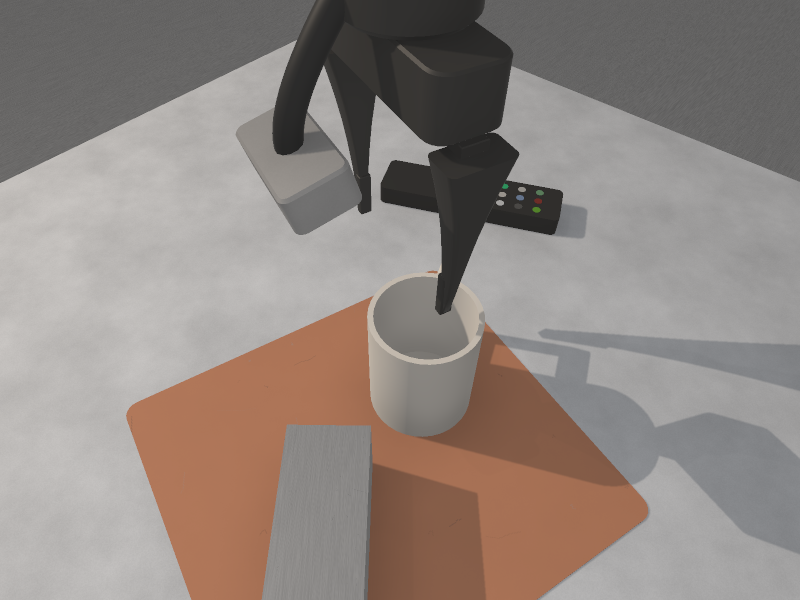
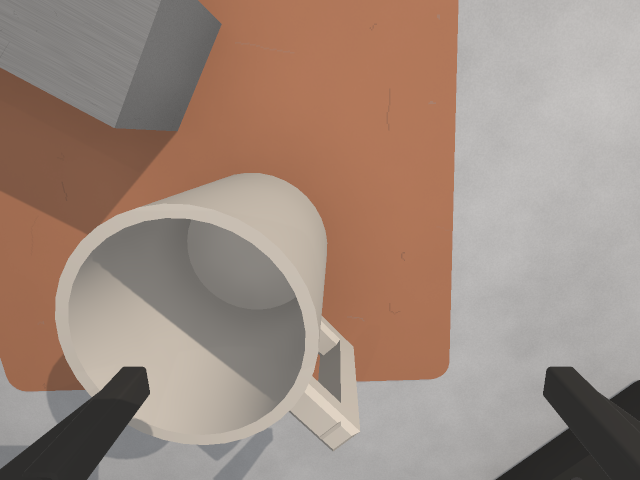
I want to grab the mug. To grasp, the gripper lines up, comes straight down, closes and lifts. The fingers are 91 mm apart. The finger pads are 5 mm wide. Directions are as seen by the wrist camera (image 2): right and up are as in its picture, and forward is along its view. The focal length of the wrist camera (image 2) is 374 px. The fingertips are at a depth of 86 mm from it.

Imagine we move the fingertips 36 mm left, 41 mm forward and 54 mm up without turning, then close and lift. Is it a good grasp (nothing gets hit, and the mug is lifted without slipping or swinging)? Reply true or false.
false

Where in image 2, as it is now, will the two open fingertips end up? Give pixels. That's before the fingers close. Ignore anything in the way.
(98, 181) and (362, 174)

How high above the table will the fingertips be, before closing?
44 mm

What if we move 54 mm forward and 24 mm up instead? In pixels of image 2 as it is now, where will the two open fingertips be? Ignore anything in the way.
(213, 265) and (456, 261)

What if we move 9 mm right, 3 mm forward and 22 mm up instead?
(192, 287) and (577, 282)

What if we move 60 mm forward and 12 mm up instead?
(218, 294) and (450, 291)
